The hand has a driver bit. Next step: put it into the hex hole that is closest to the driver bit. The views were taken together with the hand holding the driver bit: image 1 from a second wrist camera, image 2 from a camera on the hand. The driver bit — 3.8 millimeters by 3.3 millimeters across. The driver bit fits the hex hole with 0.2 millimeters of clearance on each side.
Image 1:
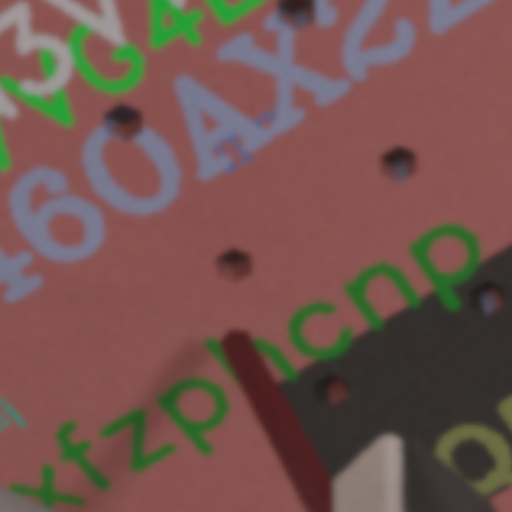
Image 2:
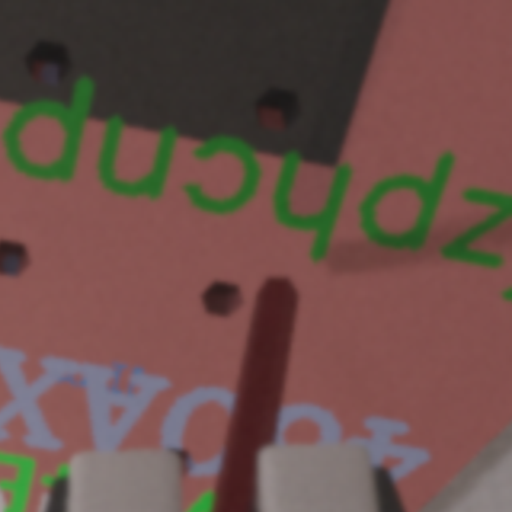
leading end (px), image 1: [235, 342]
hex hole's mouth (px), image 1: [234, 265]
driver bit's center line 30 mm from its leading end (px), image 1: [324, 507]
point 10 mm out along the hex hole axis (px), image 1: [243, 315]
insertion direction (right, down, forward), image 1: [-0.16, -0.61, 0.77]
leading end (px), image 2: [278, 293]
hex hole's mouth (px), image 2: [222, 299]
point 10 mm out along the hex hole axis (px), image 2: [226, 357]
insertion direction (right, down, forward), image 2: [0.03, -0.58, 0.82]
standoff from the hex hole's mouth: 5.4 mm
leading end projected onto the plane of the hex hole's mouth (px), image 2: [274, 262]
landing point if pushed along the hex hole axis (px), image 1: [230, 315]
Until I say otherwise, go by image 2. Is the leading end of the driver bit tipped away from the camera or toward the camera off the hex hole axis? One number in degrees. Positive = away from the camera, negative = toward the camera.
+7
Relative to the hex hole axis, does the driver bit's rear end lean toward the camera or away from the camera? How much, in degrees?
toward, 7°
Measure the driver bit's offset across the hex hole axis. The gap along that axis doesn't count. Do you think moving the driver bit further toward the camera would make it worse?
Yes
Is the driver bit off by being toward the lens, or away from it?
Toward the lens, 3.3 mm.
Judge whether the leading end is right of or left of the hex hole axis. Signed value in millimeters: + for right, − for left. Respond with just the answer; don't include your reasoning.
+5.1
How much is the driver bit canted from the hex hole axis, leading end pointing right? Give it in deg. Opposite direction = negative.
+8
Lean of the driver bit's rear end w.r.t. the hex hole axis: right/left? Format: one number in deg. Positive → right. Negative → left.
-8
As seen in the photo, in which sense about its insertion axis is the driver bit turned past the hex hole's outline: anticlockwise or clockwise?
anticlockwise
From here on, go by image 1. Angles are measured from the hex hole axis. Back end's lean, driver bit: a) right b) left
a
